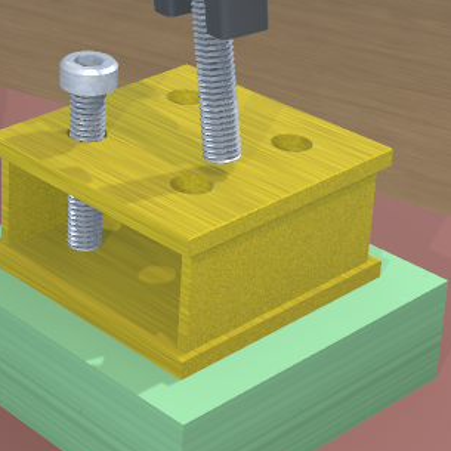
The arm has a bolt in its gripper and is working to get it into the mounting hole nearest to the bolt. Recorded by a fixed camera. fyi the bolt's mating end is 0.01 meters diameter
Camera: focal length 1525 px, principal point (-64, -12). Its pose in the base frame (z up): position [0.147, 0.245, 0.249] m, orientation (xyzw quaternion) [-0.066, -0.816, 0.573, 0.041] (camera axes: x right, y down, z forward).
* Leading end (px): (222, 156)
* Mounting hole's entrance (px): (191, 184)
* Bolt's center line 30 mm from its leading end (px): (214, 46)
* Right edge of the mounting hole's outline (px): (213, 186)
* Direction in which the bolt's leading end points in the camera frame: [0.12, 0.96, 0.27]
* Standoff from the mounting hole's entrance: 4 mm
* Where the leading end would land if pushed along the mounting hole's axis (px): (221, 170)

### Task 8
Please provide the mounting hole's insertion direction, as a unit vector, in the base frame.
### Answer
[0.00, 0.00, -1.00]

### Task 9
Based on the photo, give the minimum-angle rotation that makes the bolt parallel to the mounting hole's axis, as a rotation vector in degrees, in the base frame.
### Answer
[-5, -6, 0]

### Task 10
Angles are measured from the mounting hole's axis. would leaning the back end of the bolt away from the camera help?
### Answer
no

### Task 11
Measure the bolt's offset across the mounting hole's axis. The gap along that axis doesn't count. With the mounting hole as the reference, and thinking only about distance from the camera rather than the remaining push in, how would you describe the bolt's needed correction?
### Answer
Closer to the camera

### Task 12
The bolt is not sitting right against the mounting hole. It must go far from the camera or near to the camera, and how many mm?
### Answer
Near to the camera, by 9 mm.

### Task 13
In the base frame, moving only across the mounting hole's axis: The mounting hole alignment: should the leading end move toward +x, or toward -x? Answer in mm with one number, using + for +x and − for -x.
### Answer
10

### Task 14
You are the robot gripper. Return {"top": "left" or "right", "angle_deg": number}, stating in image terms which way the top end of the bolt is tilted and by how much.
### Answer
{"top": "left", "angle_deg": 7}

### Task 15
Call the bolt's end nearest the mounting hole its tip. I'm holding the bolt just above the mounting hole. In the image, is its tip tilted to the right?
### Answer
Yes

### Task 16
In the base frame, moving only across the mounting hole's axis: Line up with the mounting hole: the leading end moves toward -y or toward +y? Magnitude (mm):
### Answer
+y, 6 mm

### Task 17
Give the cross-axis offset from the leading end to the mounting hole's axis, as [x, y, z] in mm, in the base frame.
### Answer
[9.9, 6.1, 0.0]
